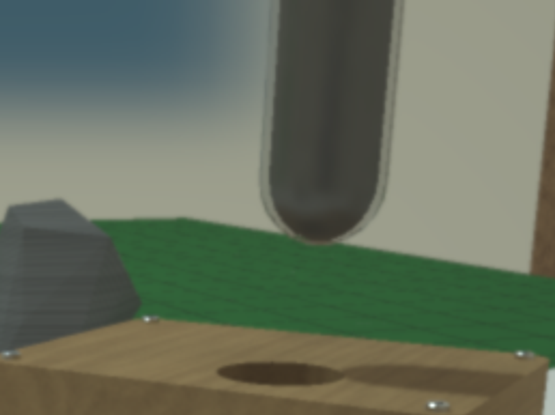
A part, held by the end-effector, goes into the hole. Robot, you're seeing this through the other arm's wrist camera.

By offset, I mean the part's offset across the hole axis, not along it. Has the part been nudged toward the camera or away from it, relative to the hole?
Away from it
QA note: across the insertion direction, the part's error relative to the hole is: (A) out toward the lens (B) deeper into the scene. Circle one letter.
B
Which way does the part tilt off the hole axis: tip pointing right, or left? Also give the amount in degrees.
left, 1.0°
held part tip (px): (318, 243)
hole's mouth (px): (280, 373)
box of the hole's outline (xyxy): [216, 361, 344, 386]
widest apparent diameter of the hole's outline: 129 px
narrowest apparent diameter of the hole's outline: 24 px
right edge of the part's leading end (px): (330, 244)
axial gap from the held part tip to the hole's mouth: 27 mm
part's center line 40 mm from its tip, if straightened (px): (329, 44)
